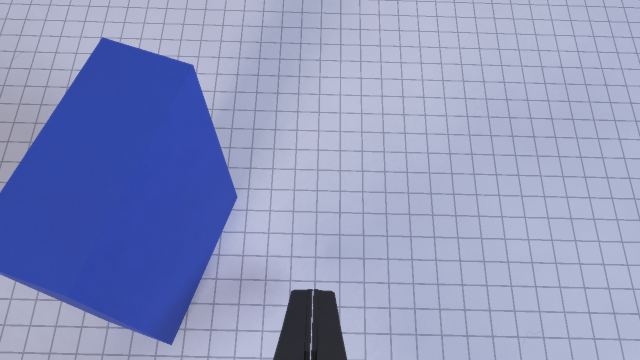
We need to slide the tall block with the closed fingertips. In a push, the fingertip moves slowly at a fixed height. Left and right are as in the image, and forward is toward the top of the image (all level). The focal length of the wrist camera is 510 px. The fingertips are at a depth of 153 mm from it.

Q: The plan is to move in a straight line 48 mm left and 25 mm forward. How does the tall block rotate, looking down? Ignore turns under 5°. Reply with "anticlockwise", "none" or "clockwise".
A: anticlockwise

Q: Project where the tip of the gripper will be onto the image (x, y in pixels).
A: (163, 216)

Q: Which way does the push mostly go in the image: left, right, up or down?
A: left

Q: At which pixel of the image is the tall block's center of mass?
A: (142, 217)
